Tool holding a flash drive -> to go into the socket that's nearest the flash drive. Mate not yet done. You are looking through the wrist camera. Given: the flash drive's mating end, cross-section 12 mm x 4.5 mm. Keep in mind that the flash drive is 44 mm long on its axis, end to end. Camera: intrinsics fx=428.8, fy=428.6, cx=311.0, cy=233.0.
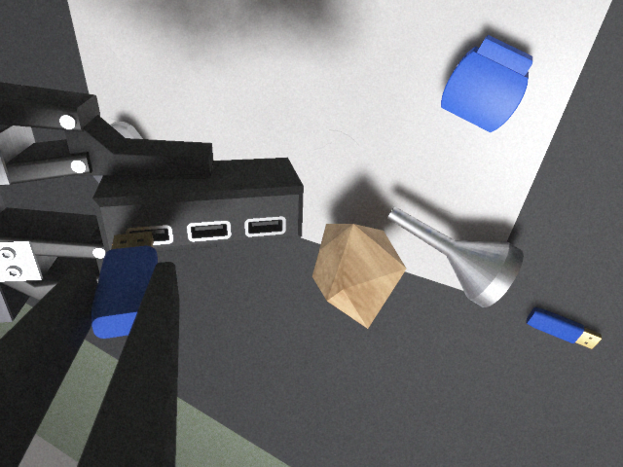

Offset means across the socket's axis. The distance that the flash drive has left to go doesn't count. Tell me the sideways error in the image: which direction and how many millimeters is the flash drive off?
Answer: Left, 4.7 mm
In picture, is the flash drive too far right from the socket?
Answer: No
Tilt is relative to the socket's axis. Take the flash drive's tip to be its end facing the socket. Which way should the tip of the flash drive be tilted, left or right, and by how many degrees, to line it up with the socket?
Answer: Right, 2 degrees
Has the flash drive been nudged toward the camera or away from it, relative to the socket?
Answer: Away from it
